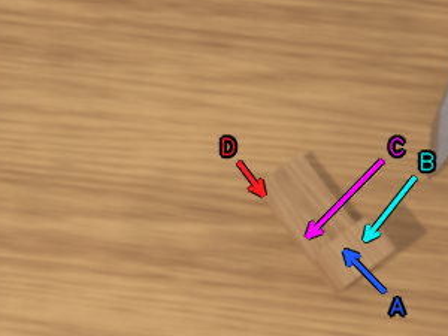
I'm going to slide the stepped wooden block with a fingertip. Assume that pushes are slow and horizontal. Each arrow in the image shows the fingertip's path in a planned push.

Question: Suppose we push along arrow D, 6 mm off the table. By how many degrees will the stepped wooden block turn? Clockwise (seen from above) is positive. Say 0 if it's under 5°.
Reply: 0
